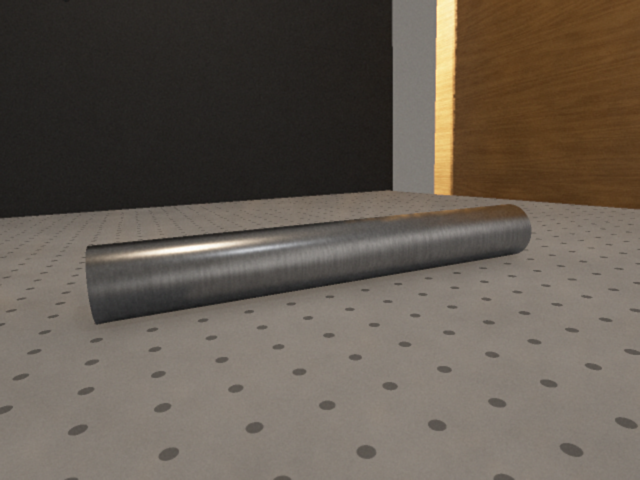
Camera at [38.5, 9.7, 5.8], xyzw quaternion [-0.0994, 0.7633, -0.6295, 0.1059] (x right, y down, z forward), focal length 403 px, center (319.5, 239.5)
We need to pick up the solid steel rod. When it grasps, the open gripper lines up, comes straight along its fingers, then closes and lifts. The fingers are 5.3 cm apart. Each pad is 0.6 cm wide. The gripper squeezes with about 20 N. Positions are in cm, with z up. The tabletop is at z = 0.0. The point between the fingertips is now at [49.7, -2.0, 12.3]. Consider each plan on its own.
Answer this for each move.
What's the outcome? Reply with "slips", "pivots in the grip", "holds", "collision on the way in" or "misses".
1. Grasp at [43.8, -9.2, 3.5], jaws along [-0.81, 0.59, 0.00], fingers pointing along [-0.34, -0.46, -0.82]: misses
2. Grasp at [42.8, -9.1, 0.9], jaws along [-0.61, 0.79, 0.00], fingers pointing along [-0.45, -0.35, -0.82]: holds
